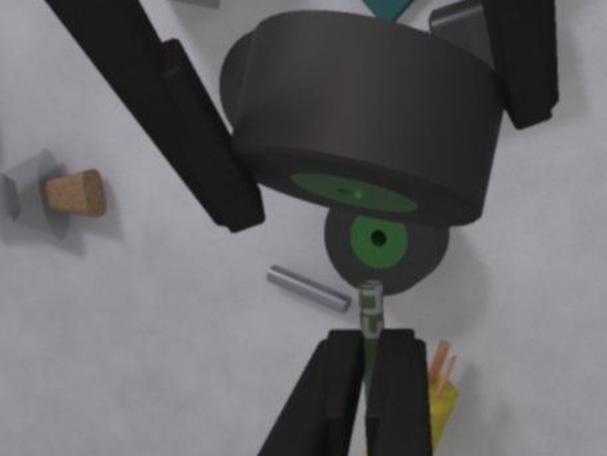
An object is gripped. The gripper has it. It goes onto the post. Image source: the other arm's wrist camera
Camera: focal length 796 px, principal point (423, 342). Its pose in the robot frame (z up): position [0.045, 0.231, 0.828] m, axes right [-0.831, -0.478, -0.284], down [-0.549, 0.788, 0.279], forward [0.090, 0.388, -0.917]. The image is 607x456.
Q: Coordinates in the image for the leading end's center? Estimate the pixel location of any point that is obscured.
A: (355, 194)
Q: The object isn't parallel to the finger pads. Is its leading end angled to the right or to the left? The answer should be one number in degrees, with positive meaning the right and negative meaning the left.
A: -31
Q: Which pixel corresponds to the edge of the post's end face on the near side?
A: (370, 289)
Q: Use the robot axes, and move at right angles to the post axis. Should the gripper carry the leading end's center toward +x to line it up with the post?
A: no
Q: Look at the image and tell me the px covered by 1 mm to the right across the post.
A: 5.5
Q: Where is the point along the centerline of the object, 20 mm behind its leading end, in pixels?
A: (379, 81)
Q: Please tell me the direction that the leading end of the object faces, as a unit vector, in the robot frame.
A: [-0.37, 0.86, 0.35]
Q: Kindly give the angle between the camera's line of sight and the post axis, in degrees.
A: 68°
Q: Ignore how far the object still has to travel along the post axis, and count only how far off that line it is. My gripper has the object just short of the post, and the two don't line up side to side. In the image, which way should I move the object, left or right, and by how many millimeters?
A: Right, 1.6 mm
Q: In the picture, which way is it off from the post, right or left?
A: left
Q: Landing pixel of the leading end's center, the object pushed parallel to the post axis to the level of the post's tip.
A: (361, 287)
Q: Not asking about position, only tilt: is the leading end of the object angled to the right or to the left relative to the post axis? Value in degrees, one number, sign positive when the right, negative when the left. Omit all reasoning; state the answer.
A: -16
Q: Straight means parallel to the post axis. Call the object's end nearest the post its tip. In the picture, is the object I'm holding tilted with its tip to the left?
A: Yes
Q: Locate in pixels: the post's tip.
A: (369, 285)
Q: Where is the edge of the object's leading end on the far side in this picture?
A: (342, 212)
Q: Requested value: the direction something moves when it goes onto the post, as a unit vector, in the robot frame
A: [-0.47, 0.87, -0.17]
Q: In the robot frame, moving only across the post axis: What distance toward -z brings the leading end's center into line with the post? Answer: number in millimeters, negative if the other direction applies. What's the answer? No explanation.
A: 1.3
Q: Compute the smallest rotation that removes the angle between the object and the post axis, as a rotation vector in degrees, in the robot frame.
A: [-27, -14, 5]
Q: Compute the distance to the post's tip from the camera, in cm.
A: 14.6 cm
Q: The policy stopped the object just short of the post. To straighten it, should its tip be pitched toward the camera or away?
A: Its tip should be pitched away from the camera.
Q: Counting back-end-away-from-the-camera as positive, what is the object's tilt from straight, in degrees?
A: 27 degrees
